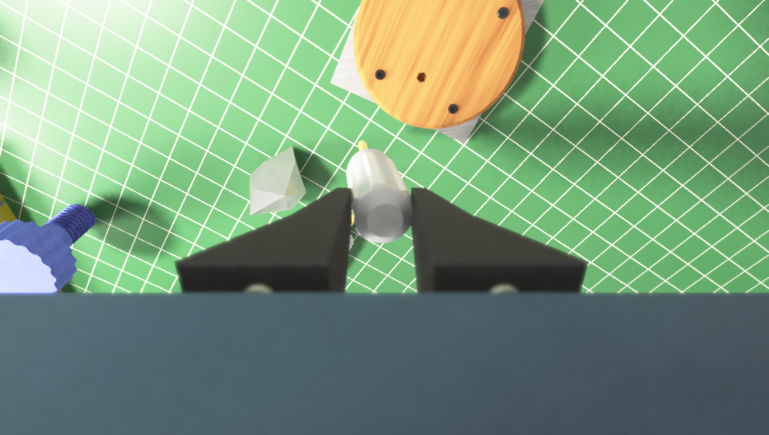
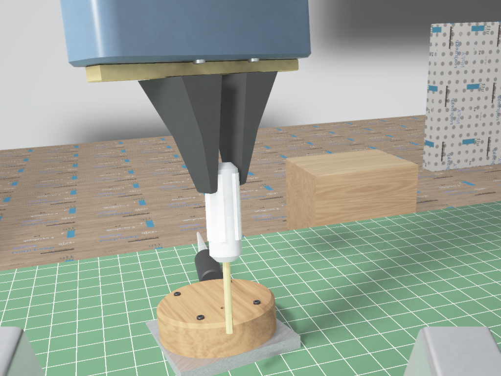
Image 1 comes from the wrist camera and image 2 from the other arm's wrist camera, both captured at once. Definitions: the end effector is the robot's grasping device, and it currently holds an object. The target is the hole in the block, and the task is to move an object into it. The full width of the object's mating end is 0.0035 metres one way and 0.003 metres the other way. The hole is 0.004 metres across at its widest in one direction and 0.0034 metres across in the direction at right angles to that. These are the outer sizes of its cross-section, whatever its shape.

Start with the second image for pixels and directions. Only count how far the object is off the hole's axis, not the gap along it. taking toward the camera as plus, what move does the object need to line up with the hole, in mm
-35 mm

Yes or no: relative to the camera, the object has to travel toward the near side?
No

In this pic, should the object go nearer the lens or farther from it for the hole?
Farther

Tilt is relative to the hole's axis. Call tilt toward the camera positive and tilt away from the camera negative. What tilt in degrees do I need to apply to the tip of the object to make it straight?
-7°

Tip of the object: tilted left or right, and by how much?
Left by 2°

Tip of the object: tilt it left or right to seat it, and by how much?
Right by 2°

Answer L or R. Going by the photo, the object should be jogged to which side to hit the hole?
L

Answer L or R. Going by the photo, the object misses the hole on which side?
R

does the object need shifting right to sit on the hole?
no
